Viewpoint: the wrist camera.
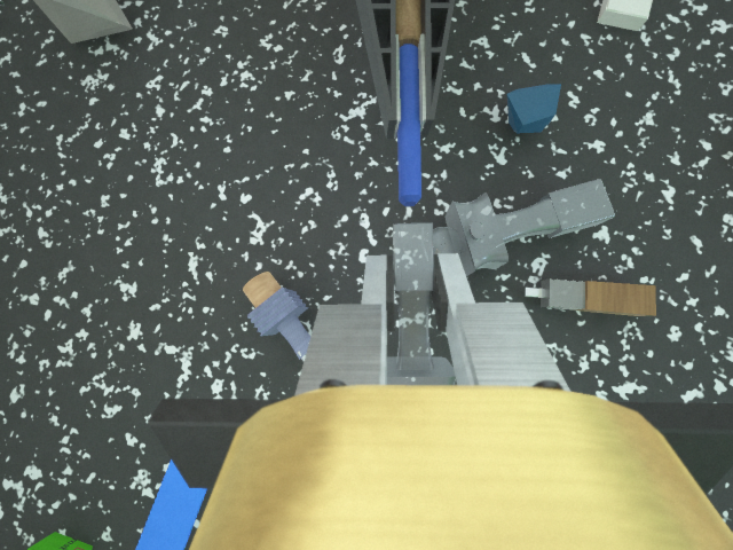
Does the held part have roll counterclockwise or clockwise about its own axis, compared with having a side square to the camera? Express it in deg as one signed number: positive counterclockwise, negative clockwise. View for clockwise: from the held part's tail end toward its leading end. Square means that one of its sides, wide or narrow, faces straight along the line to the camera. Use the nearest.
-3
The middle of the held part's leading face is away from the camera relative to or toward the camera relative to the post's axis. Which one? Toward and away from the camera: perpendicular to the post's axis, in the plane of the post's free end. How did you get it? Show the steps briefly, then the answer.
Leading end at (411, 227), post at (410, 204)
Gap along the axis ≈ 9.1 mm
Pushed straight on, it lands at (410, 201)
Its miss has a component of 2.1 px toward the camera
Scale that way ≈ 0.66 px/mm
Offset = 2.1 / 0.66 = 3.2 mm
=> toward
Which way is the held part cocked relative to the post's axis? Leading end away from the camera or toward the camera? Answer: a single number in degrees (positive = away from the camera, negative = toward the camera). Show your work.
Leading end at (411, 227)
50 mm back along its center line: (414, 369)
If it were straight, that would be at (414, 369)
The difference has a component of 0.0 px away from the camera
At about 0.68 px/mm, that's 0.0 / 0.68 = 0.0 mm
Its tail end leans asin(0.0 / 50) = 0° that way
=> 0
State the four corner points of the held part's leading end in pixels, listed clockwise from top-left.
(392, 223), (433, 222), (427, 230), (392, 231)
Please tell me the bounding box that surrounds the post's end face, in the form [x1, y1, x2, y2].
[404, 201, 416, 206]
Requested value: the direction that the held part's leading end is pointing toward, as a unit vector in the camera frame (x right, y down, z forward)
[-0.02, -1.00, 0.04]
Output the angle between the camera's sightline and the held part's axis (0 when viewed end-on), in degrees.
80°
